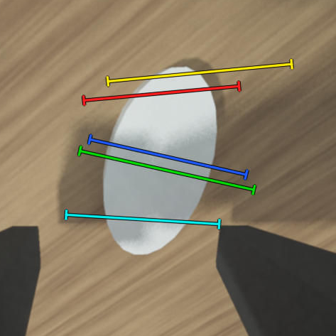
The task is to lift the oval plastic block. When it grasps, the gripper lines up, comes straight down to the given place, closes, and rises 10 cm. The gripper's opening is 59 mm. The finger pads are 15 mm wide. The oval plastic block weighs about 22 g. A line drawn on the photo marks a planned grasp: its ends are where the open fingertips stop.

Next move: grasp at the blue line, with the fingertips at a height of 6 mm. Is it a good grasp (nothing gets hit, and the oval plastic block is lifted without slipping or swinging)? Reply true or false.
true
